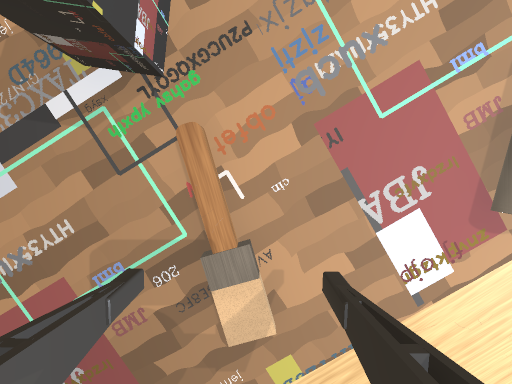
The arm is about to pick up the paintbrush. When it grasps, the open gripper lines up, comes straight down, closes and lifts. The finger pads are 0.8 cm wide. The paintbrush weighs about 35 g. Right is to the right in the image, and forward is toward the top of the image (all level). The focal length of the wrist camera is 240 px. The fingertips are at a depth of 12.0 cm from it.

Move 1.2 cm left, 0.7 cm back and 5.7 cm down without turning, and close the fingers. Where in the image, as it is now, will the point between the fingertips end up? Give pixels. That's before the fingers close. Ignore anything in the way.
(225, 253)

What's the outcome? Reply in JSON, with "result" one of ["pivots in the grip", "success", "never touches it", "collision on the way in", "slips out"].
{"result": "success"}
